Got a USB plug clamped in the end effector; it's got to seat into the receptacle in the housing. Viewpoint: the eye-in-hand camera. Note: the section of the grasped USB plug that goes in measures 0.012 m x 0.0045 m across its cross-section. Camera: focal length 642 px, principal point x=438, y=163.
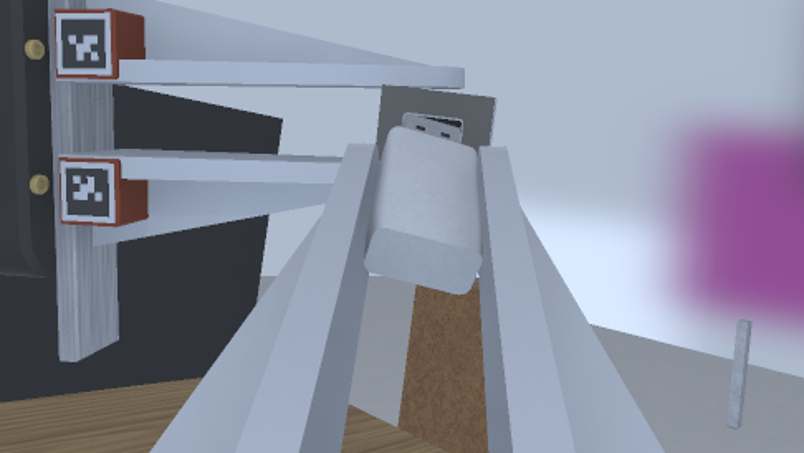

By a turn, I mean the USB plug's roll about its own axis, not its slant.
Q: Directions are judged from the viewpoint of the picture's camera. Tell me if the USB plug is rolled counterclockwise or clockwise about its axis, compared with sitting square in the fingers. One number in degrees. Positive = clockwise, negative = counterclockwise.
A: +16

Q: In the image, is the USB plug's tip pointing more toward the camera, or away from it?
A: Away

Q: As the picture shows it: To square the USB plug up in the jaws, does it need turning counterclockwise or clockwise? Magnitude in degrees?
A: Counterclockwise, 16°
